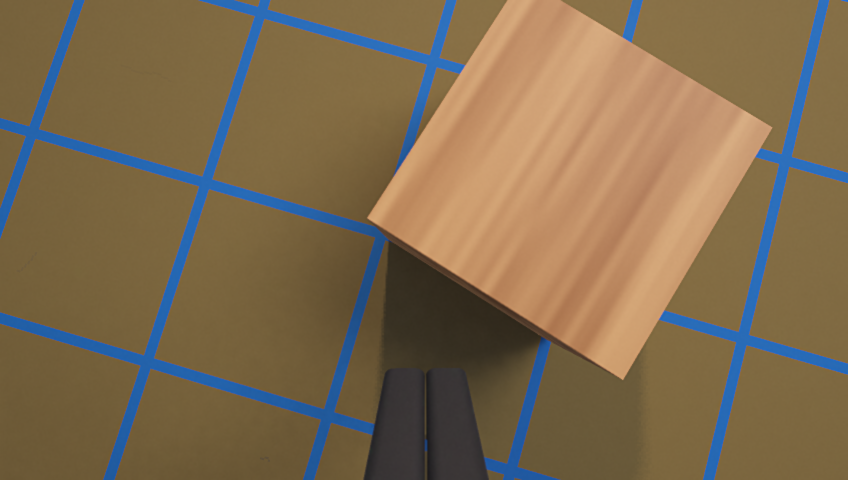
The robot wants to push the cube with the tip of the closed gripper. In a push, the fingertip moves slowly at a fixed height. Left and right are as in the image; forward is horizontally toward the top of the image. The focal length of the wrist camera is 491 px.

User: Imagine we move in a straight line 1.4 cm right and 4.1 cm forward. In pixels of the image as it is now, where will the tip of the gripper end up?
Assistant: [492, 204]

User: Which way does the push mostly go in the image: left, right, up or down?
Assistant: up

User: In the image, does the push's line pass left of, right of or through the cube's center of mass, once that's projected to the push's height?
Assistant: Left of it

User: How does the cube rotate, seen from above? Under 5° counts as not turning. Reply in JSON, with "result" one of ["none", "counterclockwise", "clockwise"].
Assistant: {"result": "clockwise"}
